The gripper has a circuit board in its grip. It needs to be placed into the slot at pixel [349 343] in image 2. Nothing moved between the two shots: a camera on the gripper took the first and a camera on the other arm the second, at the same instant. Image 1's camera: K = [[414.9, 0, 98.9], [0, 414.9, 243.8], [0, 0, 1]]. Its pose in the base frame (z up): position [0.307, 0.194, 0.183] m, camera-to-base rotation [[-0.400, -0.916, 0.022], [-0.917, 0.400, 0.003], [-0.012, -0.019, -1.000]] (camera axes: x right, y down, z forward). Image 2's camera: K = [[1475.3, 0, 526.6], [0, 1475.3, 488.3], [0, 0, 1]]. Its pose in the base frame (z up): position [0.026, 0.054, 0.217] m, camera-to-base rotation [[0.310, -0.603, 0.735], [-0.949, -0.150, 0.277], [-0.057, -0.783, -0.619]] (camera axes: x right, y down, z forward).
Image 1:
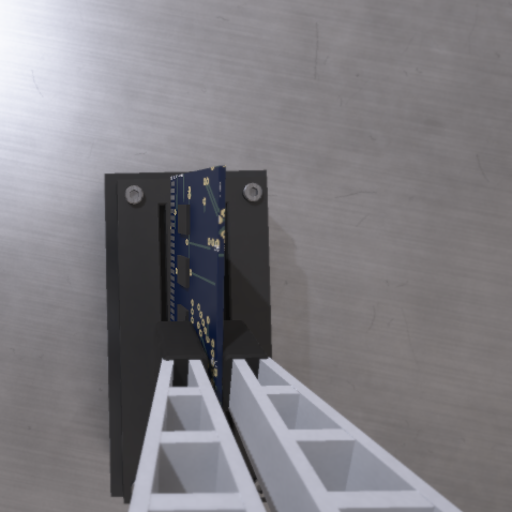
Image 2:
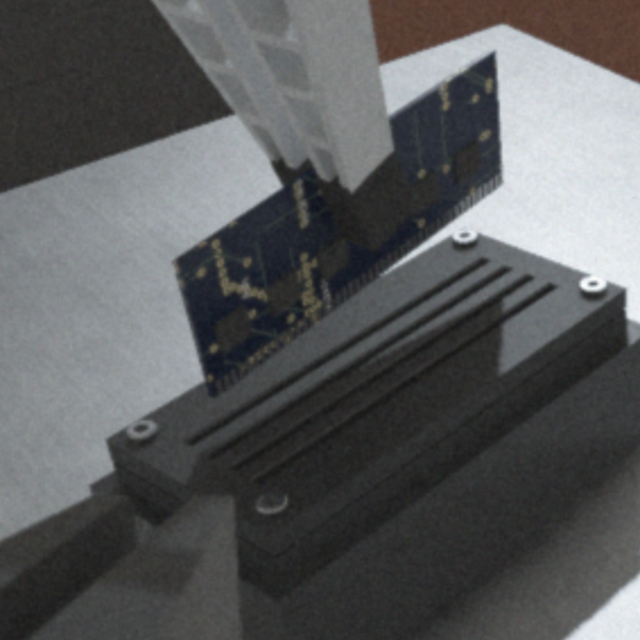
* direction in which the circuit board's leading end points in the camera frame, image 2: [0.03, 0.67, 0.75]
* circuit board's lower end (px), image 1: (172, 324)
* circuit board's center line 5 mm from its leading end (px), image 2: (363, 265)
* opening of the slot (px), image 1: (165, 338)
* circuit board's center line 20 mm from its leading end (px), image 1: (195, 346)
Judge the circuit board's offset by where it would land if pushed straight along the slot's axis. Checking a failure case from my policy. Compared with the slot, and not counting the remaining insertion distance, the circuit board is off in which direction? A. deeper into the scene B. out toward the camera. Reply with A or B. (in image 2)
A
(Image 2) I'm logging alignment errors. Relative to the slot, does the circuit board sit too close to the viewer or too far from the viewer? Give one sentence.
It sits too far from the viewer.
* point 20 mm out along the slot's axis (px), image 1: (175, 353)
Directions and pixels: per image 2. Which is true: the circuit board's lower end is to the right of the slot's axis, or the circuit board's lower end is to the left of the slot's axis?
right
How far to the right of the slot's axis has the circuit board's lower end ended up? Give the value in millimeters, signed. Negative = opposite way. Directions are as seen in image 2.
5.7
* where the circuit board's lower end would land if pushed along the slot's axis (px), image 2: (373, 330)
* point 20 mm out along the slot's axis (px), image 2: (336, 264)
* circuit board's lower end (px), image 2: (366, 283)
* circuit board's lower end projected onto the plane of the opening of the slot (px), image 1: (166, 318)
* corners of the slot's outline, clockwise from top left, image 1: (159, 209), (165, 209), (171, 469), (165, 469)
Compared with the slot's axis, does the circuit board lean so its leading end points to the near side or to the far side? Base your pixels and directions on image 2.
far side
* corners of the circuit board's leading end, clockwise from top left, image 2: (217, 390), (492, 187), (497, 189), (222, 394)
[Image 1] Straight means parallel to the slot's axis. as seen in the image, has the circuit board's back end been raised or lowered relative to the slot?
it's been lowered.
